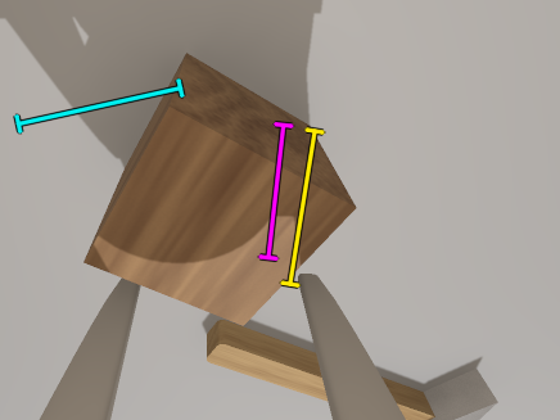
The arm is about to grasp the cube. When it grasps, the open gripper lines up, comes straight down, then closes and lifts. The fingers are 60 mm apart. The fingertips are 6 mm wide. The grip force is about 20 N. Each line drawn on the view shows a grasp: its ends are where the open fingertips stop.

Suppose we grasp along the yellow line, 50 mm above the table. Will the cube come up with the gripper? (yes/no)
no
